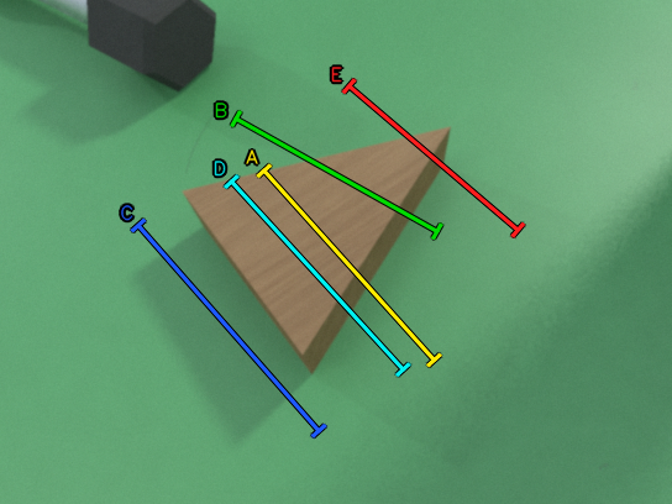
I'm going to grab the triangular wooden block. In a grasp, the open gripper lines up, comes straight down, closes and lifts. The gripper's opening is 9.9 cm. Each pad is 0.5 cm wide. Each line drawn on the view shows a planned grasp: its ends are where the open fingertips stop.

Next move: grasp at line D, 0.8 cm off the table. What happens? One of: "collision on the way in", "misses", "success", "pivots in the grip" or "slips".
success
